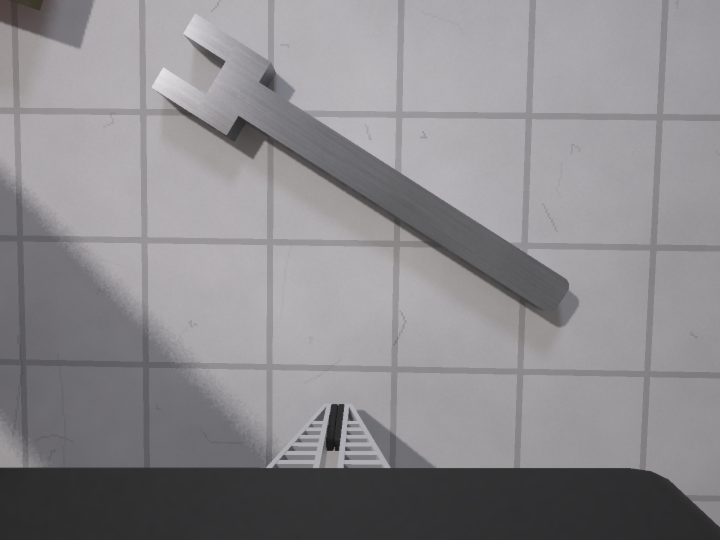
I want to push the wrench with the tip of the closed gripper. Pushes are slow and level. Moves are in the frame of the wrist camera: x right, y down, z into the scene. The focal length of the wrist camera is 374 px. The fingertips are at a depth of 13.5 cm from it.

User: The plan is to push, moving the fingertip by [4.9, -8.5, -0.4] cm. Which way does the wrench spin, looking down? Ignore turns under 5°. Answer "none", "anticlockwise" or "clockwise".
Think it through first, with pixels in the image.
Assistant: The push goes from [338, 409] to [476, 168].
In the image, it goes mostly up.
The center of mass is at [351, 166].
The push's line passes right of the center of mass.
Pushing up, right of the center of mass, turns it counterclockwise.
Answer: anticlockwise
